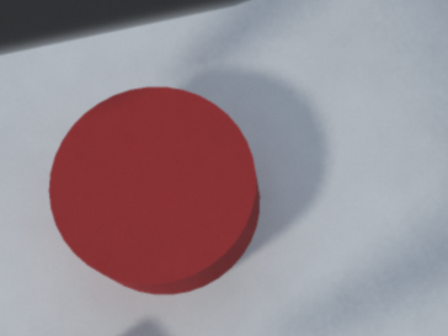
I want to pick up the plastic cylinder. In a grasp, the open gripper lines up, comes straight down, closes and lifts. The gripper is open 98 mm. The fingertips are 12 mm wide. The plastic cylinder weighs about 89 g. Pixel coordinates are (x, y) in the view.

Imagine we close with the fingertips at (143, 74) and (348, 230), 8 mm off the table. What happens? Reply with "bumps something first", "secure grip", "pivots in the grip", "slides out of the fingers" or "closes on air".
slides out of the fingers
